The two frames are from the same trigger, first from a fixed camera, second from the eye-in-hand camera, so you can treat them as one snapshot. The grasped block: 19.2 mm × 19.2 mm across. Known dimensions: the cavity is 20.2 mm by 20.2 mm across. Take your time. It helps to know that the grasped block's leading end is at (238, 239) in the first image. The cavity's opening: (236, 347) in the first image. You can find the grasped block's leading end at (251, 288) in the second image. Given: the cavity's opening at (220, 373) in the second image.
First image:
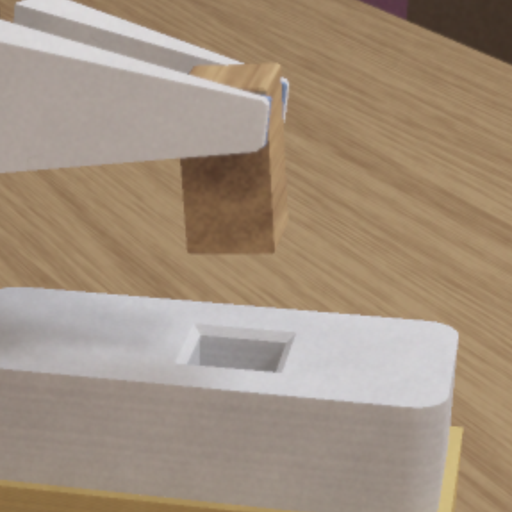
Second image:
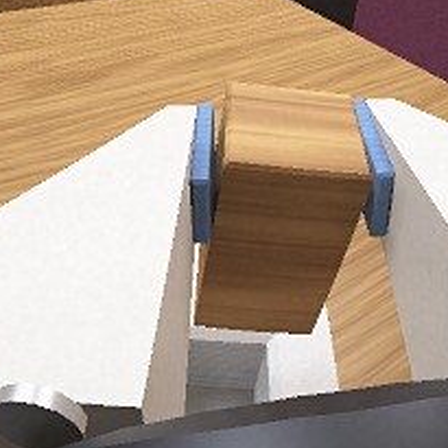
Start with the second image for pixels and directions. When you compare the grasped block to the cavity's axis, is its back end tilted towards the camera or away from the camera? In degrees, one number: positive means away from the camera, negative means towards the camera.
-4.9
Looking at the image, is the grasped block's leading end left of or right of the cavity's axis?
Right
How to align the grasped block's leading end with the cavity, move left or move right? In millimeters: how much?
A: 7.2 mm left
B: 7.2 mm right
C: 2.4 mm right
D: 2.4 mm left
D
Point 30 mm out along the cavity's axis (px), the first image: (241, 222)
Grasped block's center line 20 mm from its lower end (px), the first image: (233, 151)
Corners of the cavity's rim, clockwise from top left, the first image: (200, 327), (286, 334), (274, 368), (184, 360)
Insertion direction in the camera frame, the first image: [0.01, 0.89, 0.45]
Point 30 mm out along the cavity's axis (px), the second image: (240, 275)
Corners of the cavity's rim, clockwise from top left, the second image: (172, 331), (268, 338), (272, 416), (165, 409)
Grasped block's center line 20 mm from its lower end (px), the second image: (274, 210)
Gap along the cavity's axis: 26.9 mm
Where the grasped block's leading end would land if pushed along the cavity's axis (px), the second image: (232, 374)
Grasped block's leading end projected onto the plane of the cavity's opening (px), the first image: (234, 351)
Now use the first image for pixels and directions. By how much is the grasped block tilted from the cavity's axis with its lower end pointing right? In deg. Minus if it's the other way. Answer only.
5.4
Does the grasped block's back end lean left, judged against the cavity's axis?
Yes
